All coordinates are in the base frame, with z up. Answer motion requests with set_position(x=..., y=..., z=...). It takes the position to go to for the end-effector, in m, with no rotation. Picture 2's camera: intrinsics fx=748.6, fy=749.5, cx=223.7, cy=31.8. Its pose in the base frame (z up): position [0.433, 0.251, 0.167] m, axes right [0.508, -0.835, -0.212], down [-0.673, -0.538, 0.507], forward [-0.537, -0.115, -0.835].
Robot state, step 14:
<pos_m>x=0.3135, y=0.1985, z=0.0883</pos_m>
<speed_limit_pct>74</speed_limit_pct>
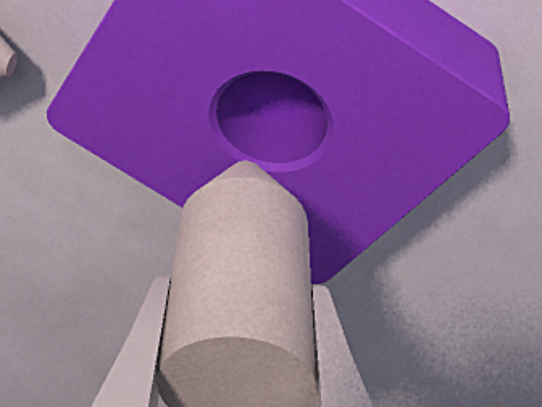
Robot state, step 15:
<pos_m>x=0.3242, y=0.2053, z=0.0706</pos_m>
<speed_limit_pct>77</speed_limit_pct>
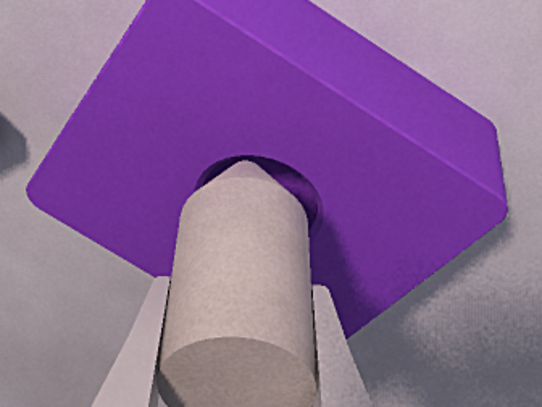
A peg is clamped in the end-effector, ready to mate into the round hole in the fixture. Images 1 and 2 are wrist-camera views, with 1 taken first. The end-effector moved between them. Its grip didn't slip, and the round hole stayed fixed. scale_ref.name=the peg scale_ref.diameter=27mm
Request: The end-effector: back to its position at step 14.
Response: set_position(x=0.3135, y=0.1985, z=0.0883)
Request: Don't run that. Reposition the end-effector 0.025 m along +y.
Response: set_position(x=0.3242, y=0.2303, z=0.0706)
